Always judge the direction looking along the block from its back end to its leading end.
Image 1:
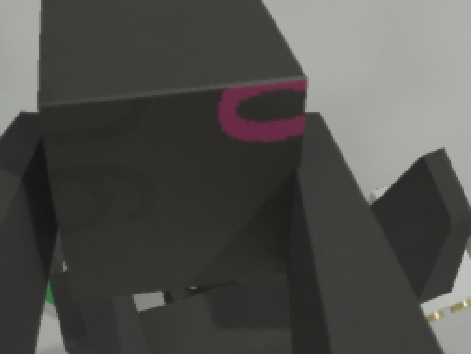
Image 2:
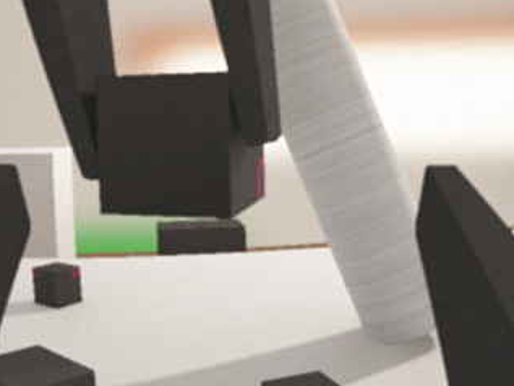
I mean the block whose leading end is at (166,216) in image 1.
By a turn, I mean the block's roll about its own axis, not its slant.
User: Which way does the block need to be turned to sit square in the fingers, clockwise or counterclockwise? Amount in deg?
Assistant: 11.4 degrees clockwise
